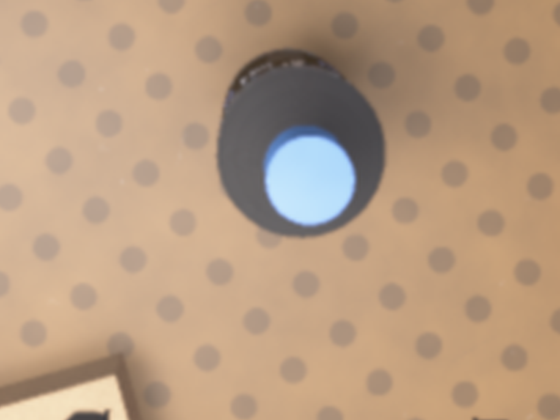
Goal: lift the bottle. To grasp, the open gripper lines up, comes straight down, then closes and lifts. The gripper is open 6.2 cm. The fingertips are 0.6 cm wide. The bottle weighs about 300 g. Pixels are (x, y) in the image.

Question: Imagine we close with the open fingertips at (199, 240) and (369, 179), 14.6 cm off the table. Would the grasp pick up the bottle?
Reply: No
